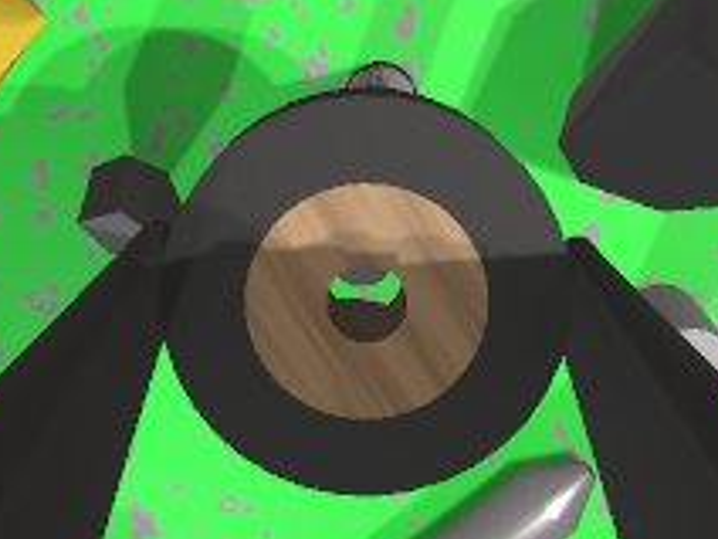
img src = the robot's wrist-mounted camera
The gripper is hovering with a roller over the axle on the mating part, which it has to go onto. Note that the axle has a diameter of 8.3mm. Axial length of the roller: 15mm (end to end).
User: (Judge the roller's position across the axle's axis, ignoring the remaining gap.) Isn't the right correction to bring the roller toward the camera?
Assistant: Yes
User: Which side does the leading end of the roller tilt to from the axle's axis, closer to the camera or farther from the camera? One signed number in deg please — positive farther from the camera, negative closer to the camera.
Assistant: +7
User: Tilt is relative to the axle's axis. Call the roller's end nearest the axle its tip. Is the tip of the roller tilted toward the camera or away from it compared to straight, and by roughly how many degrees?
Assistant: Away from the camera, 7°
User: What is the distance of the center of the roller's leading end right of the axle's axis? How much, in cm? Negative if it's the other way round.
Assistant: +0.07
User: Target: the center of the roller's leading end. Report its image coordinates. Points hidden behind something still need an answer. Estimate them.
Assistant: (365, 276)
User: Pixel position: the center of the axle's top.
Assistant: (362, 258)
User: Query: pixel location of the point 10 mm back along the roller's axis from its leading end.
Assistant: (366, 294)
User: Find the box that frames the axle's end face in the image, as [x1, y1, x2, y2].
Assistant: [331, 229, 392, 287]
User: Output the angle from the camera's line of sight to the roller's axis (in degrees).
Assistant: 13
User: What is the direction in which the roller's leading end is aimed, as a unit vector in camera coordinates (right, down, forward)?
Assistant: [0.01, -0.12, 0.99]
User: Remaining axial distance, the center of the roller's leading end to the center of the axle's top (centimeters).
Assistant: 0.34 cm
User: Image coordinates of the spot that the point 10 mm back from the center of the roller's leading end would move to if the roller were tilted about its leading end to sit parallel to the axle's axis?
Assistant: (362, 303)
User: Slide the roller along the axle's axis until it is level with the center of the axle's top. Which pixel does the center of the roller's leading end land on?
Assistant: (366, 267)
